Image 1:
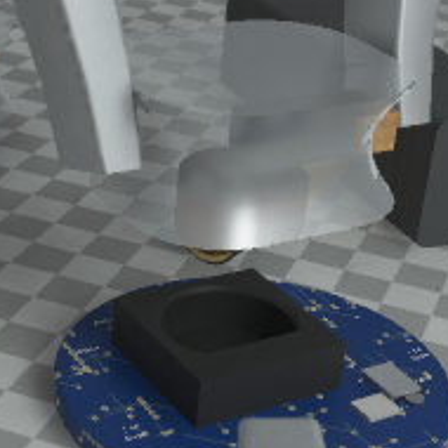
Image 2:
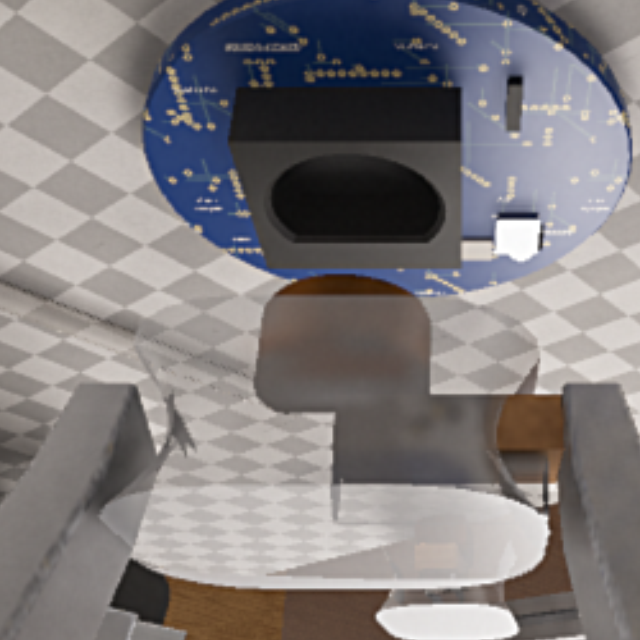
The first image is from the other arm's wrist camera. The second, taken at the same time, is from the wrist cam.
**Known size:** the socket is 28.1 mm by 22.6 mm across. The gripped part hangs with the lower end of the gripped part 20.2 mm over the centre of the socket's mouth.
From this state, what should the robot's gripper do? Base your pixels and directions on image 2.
It's lined up and straight, so slide it straight in.
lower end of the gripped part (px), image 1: [237, 232]
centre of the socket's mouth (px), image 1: [228, 320]
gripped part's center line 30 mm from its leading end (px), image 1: [253, 91]
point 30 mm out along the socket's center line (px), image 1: [243, 189]
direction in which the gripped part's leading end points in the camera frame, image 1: [-0.10, 0.87, 0.47]
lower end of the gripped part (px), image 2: [347, 316]
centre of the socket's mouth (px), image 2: [355, 211]
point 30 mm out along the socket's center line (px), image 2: [343, 373]
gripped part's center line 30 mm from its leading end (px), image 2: [334, 504]
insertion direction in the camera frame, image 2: [0.00, -0.85, 0.53]
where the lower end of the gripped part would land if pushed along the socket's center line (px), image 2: [355, 210]
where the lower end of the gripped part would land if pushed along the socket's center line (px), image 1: [228, 319]
